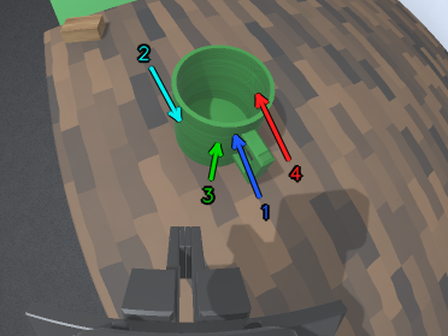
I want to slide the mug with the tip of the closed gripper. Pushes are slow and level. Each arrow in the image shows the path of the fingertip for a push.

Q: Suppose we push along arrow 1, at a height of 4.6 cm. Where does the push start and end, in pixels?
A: From (259, 196) to (235, 136)

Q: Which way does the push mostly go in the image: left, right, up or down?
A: up

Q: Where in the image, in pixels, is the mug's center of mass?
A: (221, 117)

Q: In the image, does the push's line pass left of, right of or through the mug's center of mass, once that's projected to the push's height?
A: Through it

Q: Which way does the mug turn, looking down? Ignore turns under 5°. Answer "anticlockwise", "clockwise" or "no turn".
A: no turn
